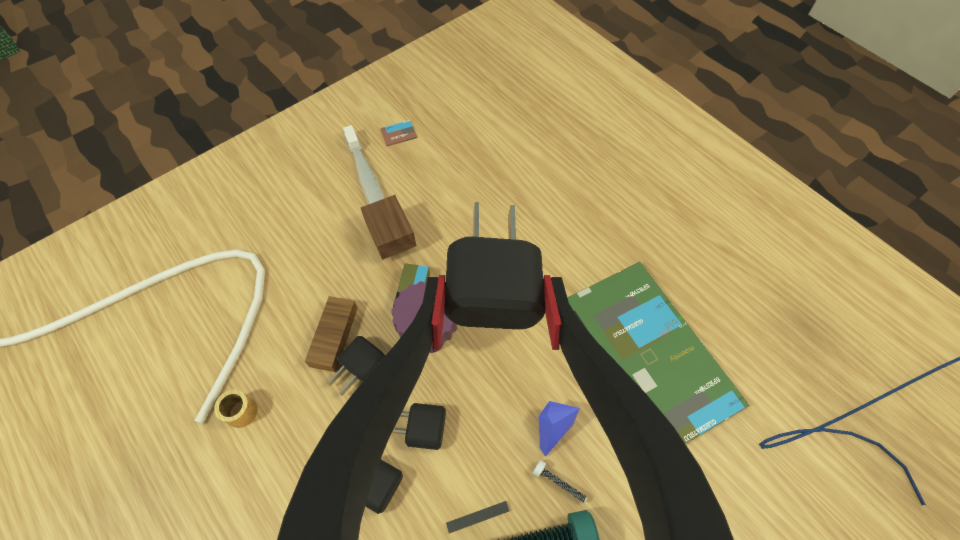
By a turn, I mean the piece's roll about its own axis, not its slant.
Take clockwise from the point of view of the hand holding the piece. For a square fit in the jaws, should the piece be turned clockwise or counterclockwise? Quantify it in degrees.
counterclockwise, 6.9°
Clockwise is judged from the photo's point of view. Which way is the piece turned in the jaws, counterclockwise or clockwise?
clockwise
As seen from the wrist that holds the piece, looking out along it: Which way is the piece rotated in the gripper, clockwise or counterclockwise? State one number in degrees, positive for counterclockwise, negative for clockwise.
-6.9
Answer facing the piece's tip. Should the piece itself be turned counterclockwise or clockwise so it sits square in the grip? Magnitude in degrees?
clockwise, 6.9°
